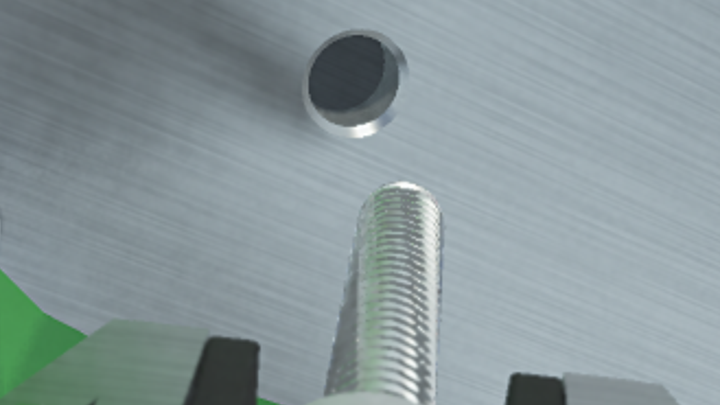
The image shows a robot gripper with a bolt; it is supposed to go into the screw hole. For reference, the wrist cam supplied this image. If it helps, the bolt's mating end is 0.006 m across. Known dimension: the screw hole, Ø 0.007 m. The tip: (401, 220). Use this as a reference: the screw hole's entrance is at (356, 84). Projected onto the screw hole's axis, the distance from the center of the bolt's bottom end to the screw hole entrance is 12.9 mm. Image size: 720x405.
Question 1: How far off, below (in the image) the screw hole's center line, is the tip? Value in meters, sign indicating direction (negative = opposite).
0.006

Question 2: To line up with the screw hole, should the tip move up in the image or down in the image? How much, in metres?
0.006 m up

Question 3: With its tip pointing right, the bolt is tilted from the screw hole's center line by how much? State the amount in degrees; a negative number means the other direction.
19

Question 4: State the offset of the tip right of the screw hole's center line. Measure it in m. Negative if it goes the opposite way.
0.000

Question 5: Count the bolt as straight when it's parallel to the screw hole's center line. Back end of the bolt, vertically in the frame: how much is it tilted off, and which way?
2°, up

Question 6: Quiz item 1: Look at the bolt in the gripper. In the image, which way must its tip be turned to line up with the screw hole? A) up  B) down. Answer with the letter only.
A
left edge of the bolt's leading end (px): (359, 220)
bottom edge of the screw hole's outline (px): (355, 129)
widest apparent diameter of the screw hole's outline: 96 px
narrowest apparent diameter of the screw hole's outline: 87 px
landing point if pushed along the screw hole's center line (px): (353, 157)
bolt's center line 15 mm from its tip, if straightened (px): (471, 313)
